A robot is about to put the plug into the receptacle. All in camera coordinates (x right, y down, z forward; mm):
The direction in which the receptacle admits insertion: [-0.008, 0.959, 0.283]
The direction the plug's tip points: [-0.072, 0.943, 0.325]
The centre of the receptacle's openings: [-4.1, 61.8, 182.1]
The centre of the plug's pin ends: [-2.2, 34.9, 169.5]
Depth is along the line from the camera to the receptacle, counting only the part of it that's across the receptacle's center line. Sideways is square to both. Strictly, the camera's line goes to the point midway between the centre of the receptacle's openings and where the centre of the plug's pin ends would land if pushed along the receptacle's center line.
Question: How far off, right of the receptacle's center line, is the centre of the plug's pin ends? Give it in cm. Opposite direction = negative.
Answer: 0.2
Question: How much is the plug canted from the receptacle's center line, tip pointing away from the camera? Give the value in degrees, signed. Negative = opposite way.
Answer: 3
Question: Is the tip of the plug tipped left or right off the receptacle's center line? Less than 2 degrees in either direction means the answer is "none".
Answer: Left
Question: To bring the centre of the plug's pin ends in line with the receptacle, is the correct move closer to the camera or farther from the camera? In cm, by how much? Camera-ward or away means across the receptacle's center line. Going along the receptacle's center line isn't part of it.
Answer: Farther, 0.4 cm
